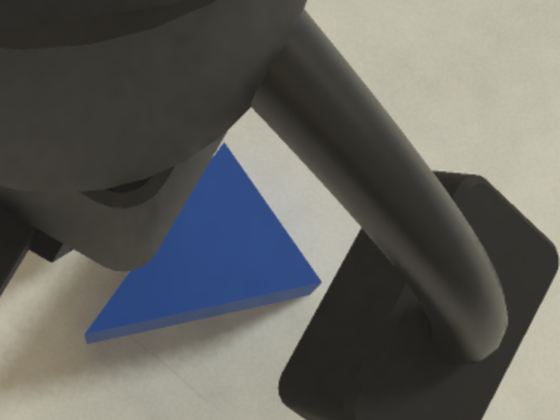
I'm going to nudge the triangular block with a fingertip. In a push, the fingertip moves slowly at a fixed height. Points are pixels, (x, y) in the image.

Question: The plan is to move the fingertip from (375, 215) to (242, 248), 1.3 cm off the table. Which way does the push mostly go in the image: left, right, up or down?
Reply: left

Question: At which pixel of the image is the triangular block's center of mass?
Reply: (207, 259)

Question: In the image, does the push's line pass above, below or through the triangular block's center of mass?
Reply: Through it

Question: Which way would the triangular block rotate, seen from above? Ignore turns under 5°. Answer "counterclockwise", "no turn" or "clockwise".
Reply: no turn
